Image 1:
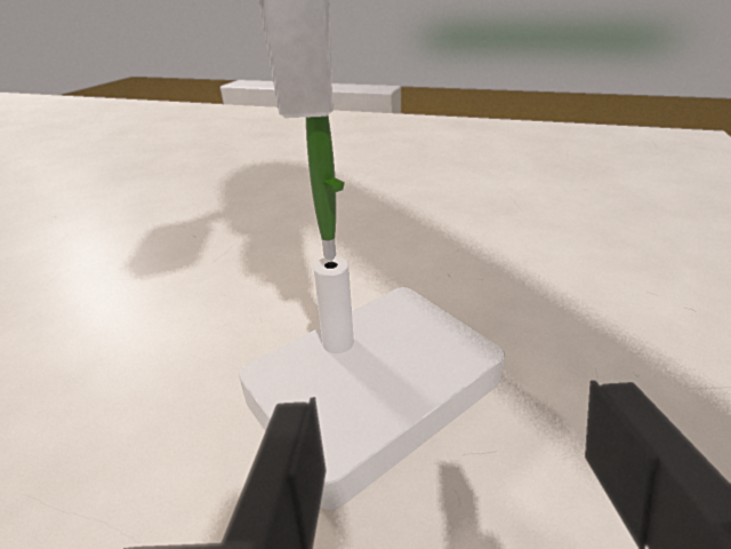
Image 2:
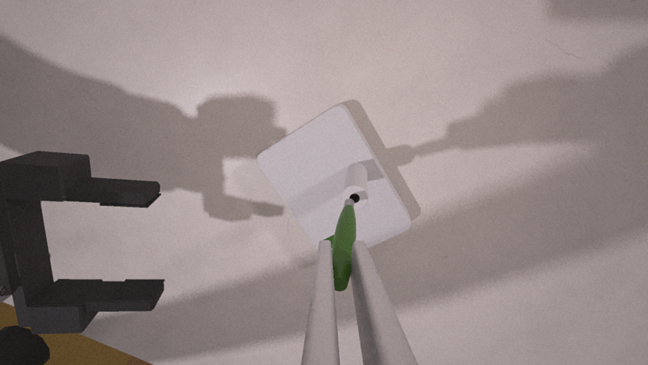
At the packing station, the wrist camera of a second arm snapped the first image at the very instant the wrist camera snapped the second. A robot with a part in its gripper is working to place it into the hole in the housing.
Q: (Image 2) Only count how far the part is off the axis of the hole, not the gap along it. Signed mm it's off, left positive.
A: 3 mm
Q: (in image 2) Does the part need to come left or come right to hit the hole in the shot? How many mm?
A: Right, 3 mm
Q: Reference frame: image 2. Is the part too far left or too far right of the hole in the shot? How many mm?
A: Left, 3 mm
